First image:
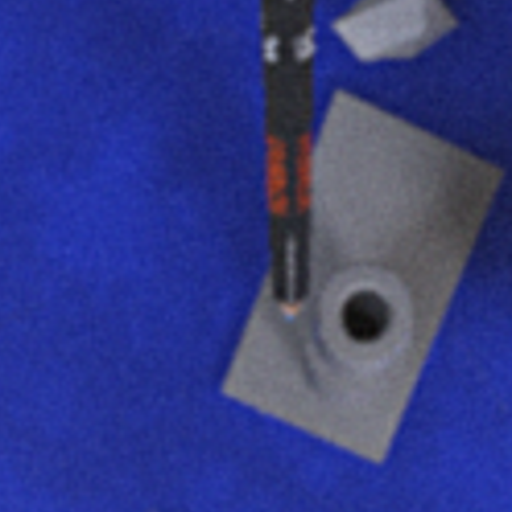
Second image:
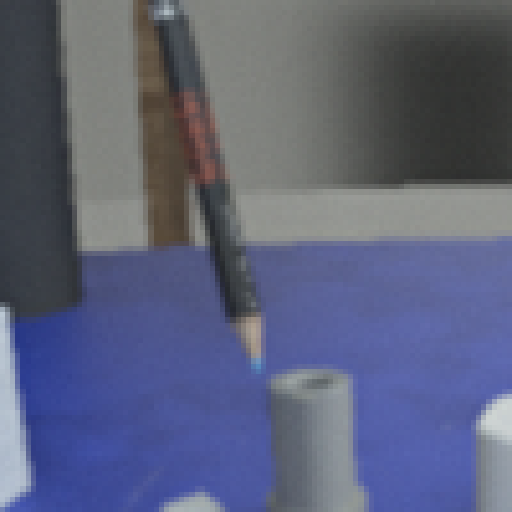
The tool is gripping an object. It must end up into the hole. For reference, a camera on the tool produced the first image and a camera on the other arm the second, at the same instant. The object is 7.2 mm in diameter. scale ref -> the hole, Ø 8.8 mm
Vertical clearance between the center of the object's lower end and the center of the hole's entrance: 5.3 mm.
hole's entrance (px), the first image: (365, 313)
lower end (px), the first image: (290, 317)
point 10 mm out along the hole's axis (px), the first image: (369, 305)
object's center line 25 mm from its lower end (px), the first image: (289, 243)
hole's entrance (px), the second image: (309, 380)
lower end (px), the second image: (258, 372)
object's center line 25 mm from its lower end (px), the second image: (227, 250)
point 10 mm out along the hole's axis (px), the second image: (307, 334)
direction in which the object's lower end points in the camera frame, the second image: [0.24, 0.96, 0.16]
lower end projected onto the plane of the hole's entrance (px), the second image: (260, 397)
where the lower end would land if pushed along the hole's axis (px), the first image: (290, 321)
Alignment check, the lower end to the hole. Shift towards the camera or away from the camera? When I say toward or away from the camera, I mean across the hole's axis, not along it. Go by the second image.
away
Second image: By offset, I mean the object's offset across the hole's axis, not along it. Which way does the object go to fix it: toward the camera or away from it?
Away from the camera, 9.2 mm.
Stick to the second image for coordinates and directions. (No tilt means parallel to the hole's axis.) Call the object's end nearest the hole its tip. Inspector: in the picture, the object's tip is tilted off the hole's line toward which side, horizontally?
Right
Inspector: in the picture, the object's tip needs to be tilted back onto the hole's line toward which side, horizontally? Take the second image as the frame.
Left
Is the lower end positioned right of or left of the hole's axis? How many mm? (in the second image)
10.2 mm left
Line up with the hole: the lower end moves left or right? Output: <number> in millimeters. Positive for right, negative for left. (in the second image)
10.2
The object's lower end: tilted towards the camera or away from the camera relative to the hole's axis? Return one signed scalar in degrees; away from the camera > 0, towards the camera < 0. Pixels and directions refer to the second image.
-14
